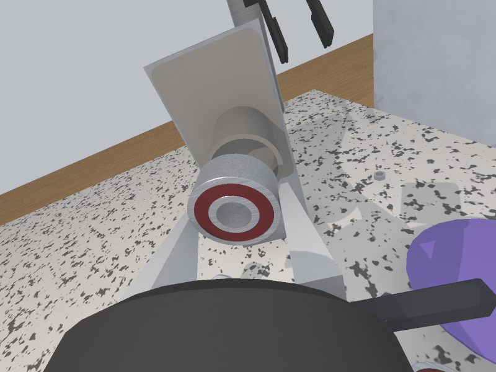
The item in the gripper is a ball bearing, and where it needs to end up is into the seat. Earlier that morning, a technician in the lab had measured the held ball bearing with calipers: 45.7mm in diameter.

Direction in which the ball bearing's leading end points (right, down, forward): [0.05, -0.60, 0.80]
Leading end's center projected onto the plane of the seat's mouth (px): (237, 162)
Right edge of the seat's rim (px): (278, 170)
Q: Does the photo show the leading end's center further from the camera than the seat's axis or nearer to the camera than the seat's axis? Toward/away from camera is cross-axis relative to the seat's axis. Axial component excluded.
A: Nearer
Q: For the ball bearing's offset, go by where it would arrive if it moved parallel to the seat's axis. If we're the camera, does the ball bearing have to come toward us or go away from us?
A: away from us
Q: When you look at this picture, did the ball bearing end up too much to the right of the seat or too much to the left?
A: left
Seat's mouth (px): (244, 170)
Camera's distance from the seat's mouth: 15.4 cm
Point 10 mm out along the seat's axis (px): (244, 178)
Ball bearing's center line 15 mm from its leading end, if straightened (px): (237, 207)
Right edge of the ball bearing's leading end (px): (278, 191)
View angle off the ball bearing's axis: 38.2 deg
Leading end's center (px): (237, 189)
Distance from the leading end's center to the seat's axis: 7 mm
